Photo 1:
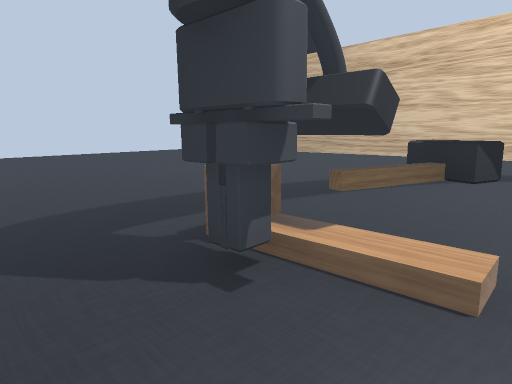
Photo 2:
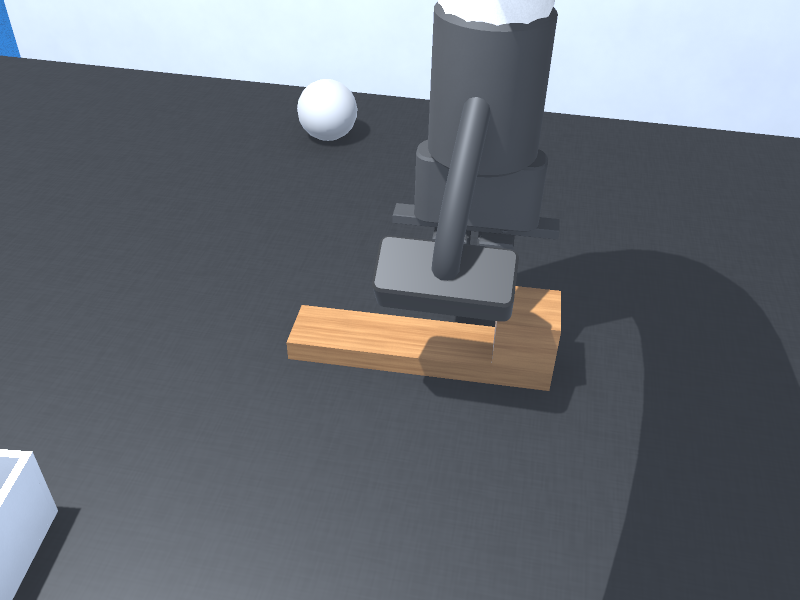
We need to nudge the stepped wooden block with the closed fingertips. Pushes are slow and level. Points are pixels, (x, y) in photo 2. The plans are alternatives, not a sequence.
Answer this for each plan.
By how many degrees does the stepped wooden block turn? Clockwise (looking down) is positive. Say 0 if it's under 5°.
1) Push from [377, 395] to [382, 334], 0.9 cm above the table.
25
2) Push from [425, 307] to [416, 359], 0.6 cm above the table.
-34
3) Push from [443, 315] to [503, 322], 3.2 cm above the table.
0
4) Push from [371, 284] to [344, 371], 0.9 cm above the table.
-38
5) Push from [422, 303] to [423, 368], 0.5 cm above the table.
-37
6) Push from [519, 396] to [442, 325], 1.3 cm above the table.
-8
